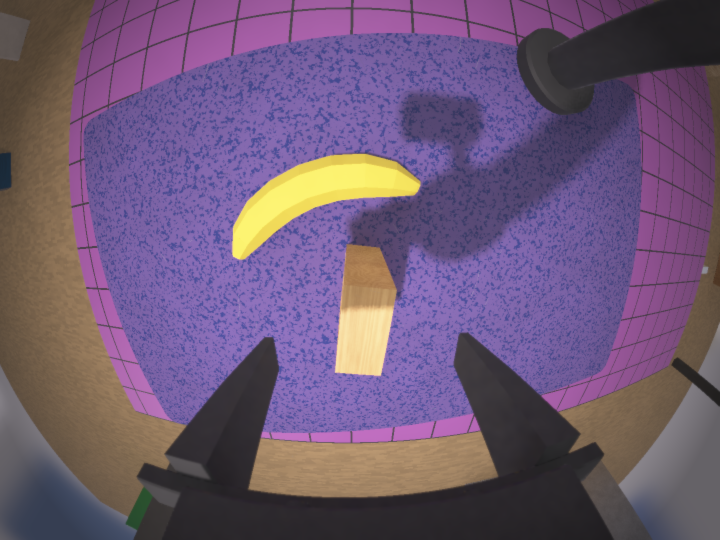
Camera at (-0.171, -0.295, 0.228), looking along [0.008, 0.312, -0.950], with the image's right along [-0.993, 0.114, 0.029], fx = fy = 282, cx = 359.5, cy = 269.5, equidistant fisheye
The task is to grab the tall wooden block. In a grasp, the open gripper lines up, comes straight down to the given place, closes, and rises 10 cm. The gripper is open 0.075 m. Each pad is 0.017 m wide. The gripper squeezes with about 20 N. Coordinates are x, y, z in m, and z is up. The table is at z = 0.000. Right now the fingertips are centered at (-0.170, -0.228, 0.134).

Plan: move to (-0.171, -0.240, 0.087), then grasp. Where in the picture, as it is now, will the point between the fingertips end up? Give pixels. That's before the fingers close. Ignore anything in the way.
(363, 284)

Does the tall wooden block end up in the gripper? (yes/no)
yes

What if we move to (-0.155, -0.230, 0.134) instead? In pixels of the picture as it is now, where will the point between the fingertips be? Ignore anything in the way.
(331, 353)

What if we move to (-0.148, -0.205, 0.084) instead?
(331, 341)
